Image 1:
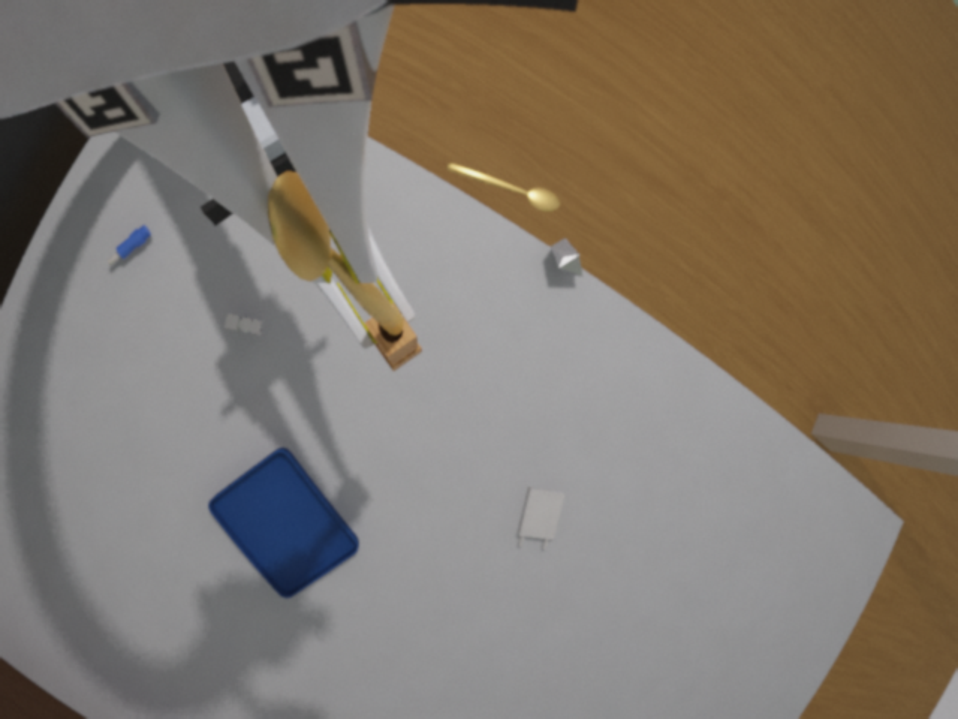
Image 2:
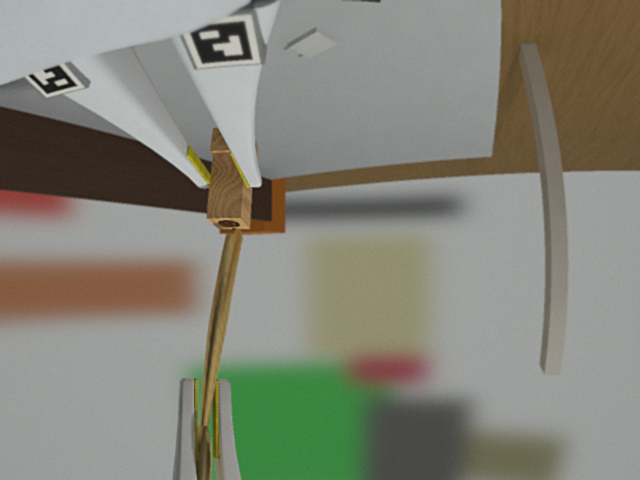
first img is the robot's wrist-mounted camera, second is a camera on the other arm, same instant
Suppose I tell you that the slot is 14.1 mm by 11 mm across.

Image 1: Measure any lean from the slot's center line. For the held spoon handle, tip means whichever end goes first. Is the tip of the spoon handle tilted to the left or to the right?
The tip is tilted to the right.
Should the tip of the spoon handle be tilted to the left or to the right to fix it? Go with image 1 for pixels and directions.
The tip should be tilted to the left.
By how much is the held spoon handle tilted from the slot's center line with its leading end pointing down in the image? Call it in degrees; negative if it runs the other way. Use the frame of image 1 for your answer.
2
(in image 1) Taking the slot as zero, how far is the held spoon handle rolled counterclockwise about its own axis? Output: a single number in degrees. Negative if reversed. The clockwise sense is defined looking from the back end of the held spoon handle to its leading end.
-38
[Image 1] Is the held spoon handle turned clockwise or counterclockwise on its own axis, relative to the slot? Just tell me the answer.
clockwise
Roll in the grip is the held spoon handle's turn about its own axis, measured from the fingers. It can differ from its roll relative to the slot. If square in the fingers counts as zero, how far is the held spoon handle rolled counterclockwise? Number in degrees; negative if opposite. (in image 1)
0
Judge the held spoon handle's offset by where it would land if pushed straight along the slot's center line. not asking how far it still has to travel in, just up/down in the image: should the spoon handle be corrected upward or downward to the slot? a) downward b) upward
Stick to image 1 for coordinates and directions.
a
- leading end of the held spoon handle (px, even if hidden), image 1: [396, 325]
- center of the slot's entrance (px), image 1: [390, 329]
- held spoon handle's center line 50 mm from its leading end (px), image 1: [369, 297]
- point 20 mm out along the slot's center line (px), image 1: [387, 321]
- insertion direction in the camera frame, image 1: [-0.10, 0.14, 0.99]
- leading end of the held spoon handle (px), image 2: [235, 230]
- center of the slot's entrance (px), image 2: [229, 223]
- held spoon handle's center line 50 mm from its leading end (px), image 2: [217, 326]
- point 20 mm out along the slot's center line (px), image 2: [227, 262]
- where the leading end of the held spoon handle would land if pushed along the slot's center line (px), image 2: [236, 224]
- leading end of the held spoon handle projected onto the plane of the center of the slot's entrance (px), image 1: [397, 326]
